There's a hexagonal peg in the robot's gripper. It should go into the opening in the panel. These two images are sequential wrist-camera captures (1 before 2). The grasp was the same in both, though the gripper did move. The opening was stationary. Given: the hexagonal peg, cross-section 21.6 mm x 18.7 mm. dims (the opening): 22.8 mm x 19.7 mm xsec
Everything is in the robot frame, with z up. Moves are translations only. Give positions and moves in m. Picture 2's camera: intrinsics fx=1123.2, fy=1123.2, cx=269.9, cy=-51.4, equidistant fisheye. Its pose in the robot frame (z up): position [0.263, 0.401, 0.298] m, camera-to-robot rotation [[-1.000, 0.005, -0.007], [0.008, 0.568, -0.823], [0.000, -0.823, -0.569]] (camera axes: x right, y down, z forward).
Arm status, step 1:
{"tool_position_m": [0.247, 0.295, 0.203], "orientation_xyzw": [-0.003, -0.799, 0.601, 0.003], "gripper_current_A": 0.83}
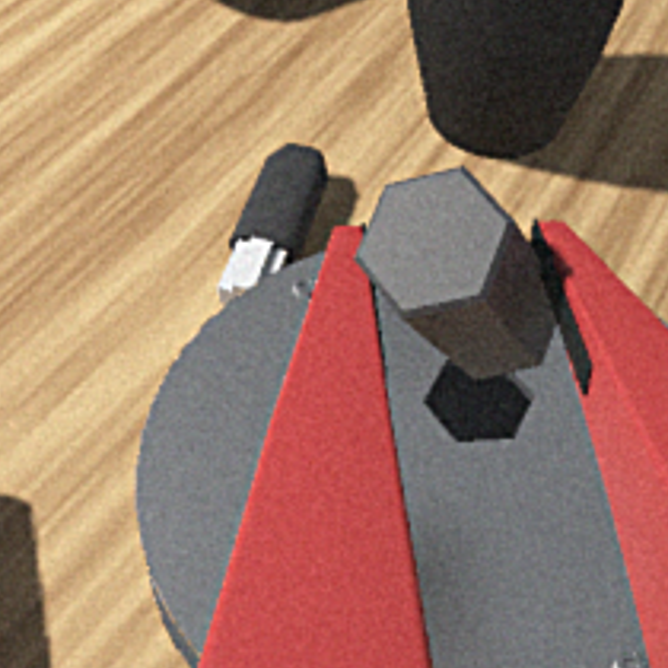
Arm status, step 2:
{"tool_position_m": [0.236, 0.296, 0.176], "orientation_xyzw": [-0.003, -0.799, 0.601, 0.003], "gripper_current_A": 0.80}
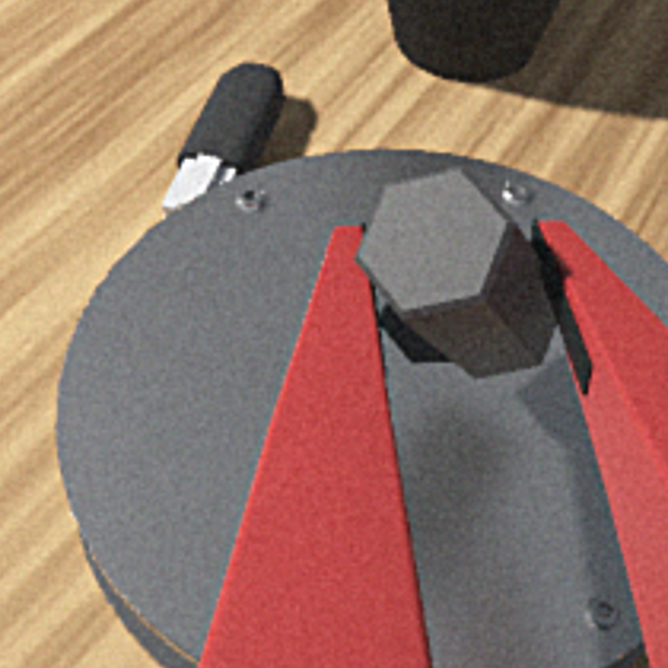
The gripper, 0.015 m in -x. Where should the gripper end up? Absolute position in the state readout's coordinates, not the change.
[0.221, 0.296, 0.176]
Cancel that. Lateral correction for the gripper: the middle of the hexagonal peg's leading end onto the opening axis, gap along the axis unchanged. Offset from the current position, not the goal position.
[0.007, -0.014, 0.000]
